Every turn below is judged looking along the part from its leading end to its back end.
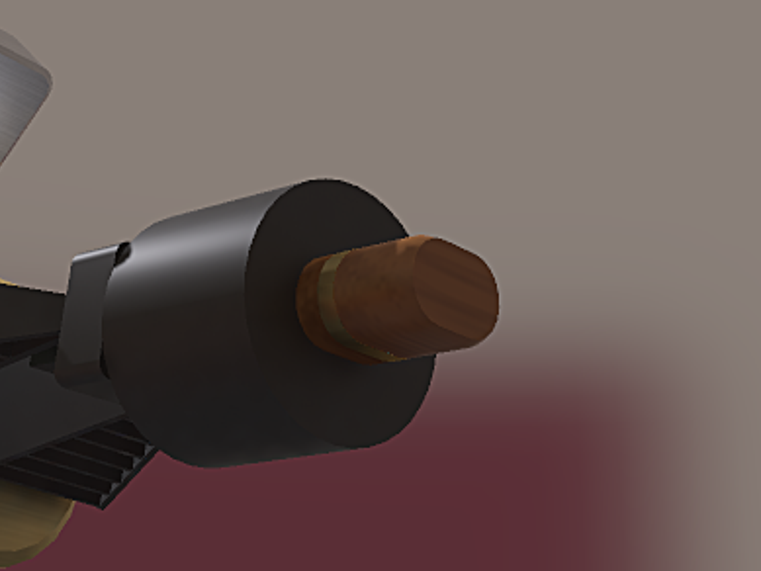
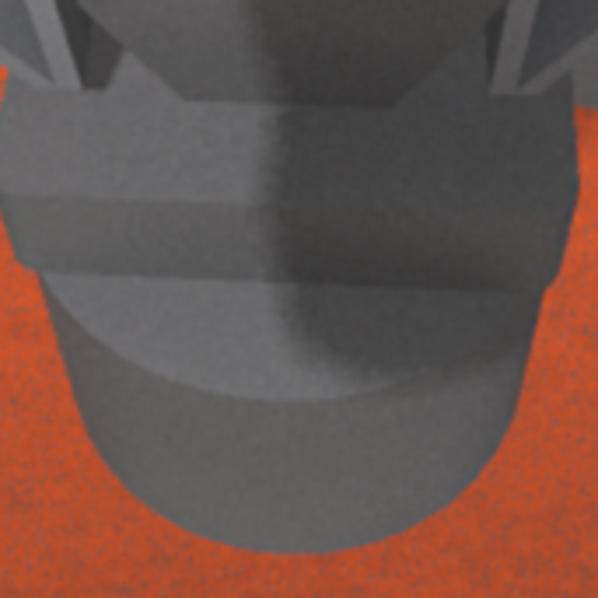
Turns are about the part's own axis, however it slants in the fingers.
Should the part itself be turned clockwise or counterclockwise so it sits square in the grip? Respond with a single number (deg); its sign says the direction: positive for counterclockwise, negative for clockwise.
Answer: -2
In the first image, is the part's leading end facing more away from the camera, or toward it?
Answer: toward
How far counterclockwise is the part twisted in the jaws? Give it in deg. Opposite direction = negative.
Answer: 2
